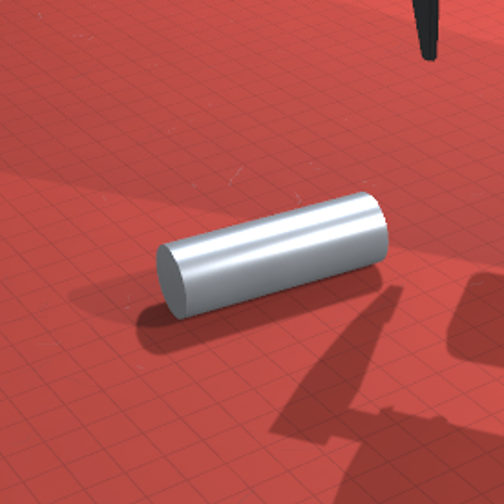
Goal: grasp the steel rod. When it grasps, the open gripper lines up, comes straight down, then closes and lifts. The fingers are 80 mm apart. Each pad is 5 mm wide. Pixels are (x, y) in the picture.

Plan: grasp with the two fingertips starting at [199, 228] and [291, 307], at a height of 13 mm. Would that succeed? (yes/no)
yes
